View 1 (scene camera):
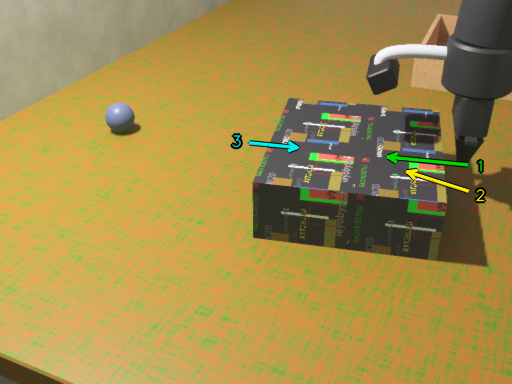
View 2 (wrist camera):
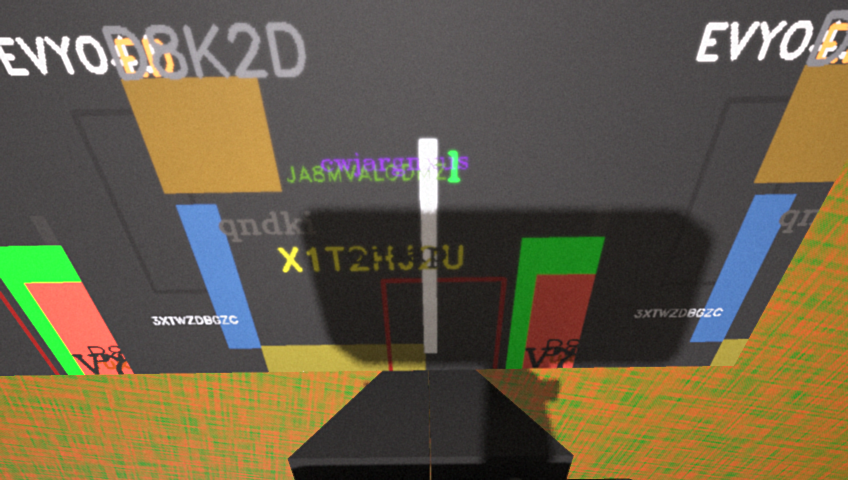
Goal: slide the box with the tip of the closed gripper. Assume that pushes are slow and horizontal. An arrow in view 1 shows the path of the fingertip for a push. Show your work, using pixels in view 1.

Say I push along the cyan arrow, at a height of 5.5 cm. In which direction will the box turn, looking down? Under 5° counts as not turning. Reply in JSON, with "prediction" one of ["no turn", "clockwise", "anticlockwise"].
Center of mass: [353, 169]
Path: [250, 142] to [297, 147]
Looking along the push, its line passes 0.1 cm right of the center of mass.
That leaves almost no lever to turn it.
Answer: {"prediction": "no turn"}
